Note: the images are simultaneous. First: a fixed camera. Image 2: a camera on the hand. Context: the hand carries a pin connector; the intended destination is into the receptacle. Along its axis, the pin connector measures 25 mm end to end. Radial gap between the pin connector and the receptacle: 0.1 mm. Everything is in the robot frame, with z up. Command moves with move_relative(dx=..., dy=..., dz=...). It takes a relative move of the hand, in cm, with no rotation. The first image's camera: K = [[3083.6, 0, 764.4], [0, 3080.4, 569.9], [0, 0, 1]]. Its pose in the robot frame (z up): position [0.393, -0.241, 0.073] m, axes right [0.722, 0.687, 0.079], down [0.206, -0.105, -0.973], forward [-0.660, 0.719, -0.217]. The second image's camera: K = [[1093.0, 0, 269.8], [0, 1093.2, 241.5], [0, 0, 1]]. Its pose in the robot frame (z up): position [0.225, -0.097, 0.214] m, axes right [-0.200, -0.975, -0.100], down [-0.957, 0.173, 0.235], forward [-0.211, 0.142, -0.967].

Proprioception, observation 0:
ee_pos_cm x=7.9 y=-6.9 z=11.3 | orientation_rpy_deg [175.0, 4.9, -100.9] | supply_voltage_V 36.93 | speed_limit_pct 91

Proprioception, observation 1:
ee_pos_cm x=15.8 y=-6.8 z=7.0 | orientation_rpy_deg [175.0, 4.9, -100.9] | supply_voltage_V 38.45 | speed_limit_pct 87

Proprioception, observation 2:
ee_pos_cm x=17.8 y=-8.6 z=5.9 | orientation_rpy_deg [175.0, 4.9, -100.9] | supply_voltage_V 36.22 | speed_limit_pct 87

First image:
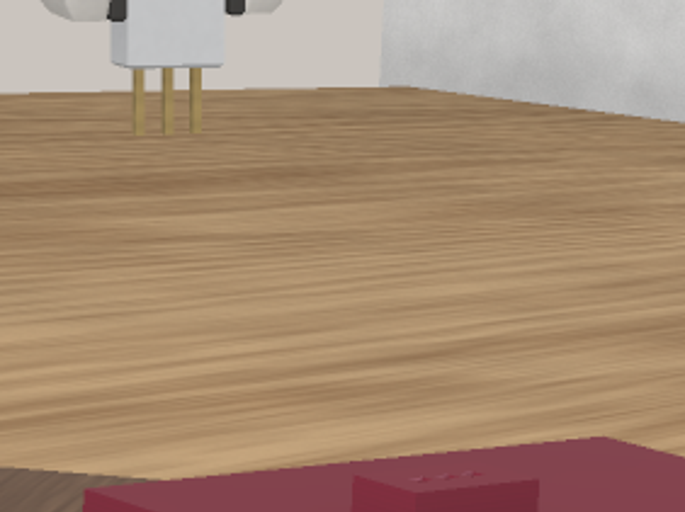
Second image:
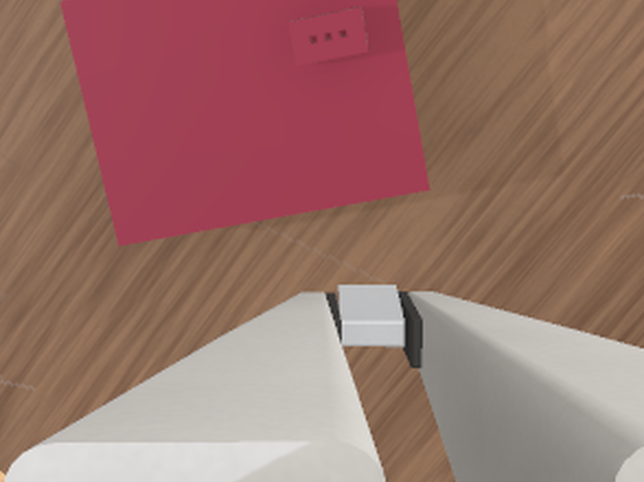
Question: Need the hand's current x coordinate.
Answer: 17.8

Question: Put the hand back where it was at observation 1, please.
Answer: move_relative(dx=-2.0, dy=1.8, dz=1.1)

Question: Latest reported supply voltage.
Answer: 36.22 V

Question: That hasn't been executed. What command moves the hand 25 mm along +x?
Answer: move_relative(dx=2.5, dy=0.0, dz=0.0)
